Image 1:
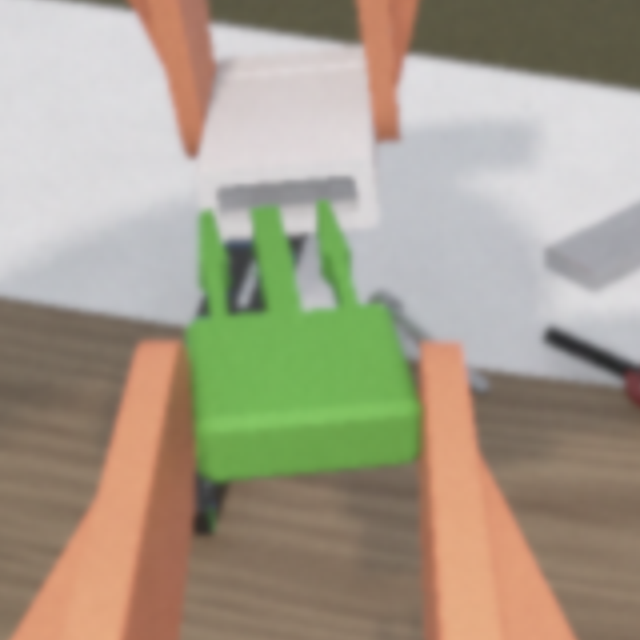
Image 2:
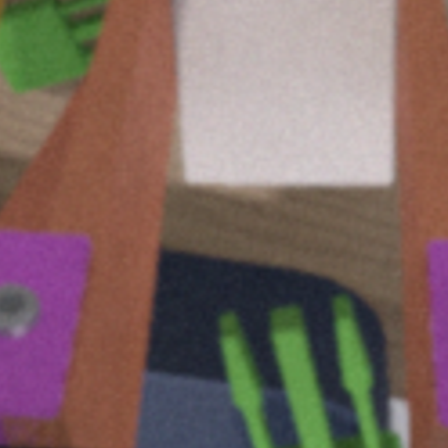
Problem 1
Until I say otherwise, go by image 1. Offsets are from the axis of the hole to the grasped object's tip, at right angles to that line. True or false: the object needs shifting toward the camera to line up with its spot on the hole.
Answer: False

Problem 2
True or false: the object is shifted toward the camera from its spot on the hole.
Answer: True

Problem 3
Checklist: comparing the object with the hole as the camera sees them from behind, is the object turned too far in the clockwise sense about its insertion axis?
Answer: Yes

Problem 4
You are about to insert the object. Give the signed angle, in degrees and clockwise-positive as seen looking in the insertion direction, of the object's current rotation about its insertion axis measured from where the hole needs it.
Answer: +5°

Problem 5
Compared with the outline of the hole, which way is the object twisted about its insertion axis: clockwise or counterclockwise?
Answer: It's twisted clockwise.

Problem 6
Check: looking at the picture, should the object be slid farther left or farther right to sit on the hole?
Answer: Farther right

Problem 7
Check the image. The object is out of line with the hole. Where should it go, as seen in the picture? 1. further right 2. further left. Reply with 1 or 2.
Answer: 1

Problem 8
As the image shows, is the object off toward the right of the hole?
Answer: No

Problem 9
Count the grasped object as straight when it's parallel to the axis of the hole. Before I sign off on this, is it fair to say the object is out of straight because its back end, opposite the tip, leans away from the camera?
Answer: No

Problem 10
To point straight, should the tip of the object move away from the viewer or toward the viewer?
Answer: toward

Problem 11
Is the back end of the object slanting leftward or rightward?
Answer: It slants rightward.
